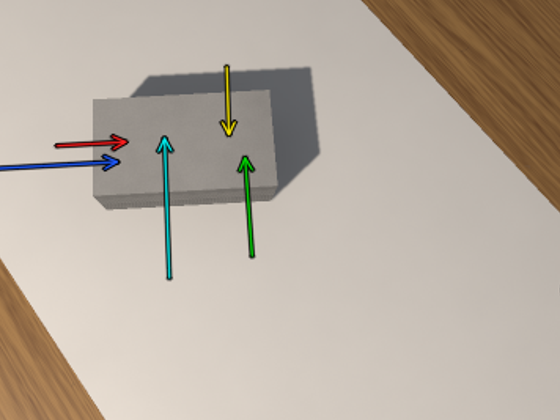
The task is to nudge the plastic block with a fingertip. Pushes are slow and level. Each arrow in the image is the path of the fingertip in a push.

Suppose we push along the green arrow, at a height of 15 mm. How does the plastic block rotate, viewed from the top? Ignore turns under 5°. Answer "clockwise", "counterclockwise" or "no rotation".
counterclockwise
